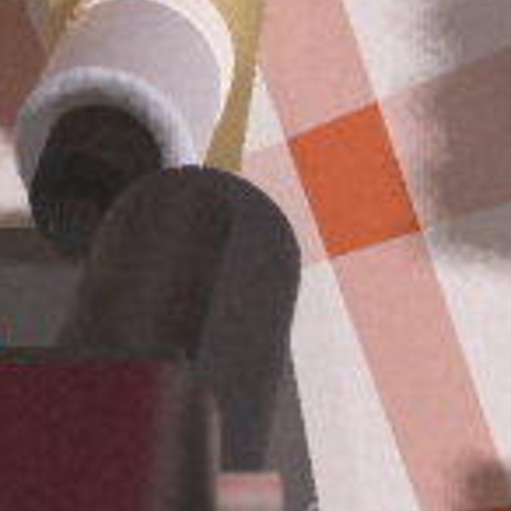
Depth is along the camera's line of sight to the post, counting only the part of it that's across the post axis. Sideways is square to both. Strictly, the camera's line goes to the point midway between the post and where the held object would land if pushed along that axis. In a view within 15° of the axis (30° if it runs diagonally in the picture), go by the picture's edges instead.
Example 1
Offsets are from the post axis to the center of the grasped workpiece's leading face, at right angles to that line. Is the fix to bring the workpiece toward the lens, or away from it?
Away from the lens, 12.1 mm.

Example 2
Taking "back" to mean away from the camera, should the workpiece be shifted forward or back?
back

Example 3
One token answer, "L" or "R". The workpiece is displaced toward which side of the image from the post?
R
